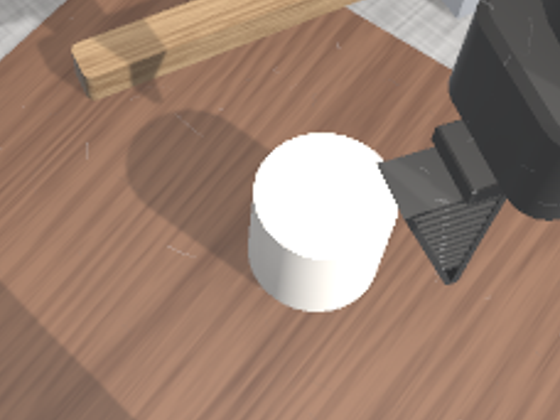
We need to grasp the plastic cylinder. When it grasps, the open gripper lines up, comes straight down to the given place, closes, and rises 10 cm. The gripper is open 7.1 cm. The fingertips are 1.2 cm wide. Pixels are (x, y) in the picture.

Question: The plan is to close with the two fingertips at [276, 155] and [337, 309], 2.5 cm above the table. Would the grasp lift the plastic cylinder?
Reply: Yes.
